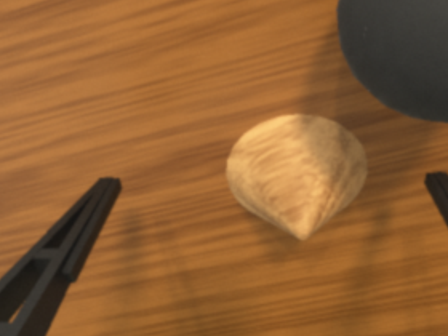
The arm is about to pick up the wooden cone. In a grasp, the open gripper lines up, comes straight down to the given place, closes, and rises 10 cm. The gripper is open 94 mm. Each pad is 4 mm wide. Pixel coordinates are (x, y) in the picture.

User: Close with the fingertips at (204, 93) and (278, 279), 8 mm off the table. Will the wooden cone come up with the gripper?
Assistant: No.
